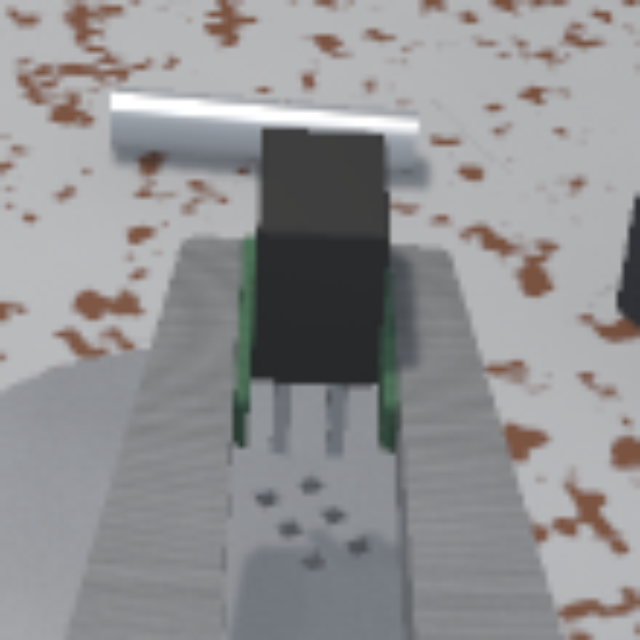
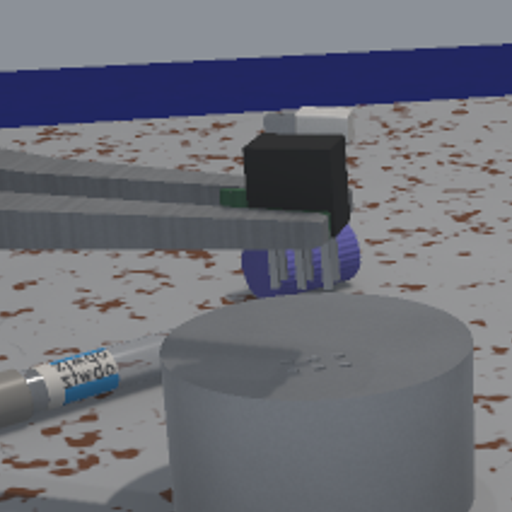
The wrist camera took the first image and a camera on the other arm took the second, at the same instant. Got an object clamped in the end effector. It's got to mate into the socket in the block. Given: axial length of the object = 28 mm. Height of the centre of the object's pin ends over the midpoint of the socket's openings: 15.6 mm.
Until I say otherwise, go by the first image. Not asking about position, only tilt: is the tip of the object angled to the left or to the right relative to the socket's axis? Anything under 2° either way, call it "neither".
neither
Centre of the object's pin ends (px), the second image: (305, 283)
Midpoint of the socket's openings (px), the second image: (316, 363)
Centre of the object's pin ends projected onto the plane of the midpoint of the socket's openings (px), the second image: (310, 360)

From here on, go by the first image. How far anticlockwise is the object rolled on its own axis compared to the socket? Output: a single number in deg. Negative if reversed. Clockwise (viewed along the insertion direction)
-28

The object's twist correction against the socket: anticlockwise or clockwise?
The twist correction is anticlockwise.
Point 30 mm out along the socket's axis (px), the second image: (308, 212)
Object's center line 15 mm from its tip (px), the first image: (315, 292)
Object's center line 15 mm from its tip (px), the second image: (299, 206)
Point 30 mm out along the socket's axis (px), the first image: (329, 285)
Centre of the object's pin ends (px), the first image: (307, 414)
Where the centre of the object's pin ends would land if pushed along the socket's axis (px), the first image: (299, 531)
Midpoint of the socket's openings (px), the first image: (312, 521)
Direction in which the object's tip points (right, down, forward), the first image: [-0.06, 0.89, 0.46]
